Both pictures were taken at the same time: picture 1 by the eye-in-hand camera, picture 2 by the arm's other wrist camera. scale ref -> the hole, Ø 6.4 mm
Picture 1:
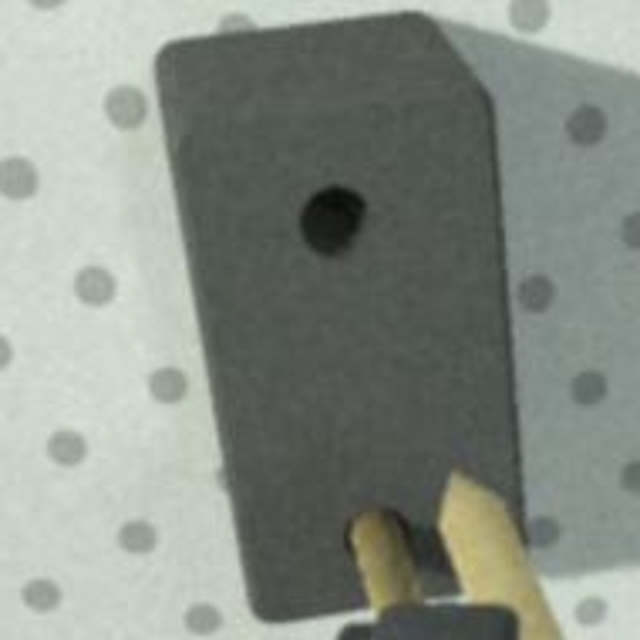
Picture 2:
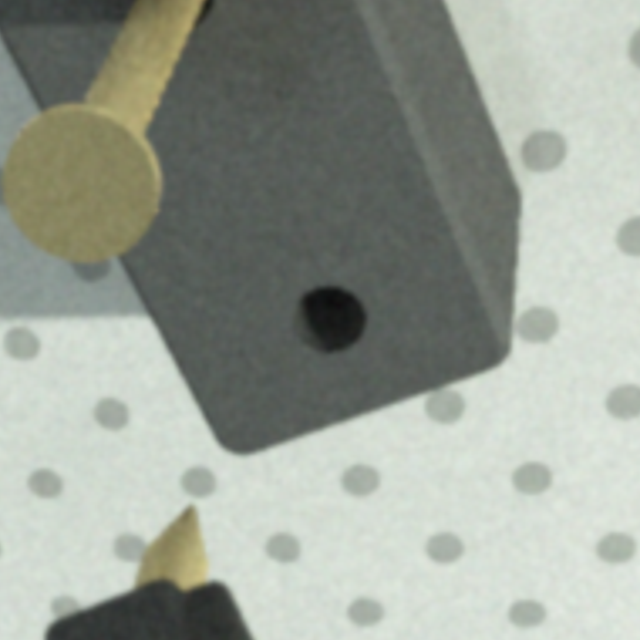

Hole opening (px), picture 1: (336, 223)
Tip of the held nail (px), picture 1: (455, 477)
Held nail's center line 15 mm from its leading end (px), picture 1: (496, 575)
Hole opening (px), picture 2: (329, 319)
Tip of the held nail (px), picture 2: (191, 508)
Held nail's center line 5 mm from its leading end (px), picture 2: (179, 548)
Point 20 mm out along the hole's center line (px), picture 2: (301, 441)
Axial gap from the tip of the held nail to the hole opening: 0.0378 m
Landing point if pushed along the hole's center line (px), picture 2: (263, 263)
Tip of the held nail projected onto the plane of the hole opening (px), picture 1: (380, 297)

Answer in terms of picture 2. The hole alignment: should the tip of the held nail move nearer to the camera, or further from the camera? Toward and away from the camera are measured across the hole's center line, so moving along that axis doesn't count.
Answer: Further

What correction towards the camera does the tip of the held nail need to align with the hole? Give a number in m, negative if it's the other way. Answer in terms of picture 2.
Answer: -0.0038

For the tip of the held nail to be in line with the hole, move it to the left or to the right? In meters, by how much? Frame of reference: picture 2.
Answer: Right, 0.0066 m

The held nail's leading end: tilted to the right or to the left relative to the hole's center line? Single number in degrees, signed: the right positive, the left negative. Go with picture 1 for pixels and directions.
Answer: 0
